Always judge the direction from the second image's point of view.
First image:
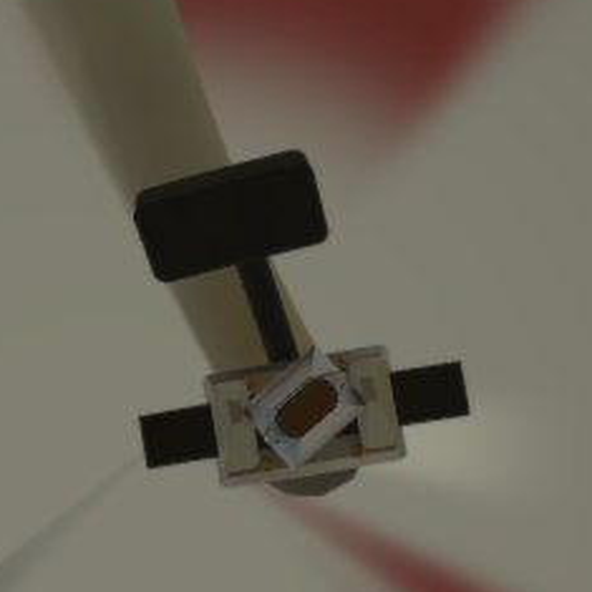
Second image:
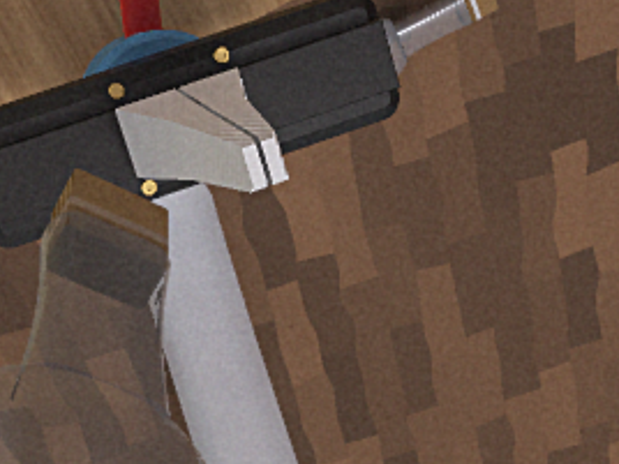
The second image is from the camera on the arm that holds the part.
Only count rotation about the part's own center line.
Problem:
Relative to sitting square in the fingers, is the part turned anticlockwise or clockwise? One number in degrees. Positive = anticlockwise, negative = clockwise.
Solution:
-31
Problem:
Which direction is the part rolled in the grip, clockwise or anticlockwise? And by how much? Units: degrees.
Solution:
31 deg clockwise
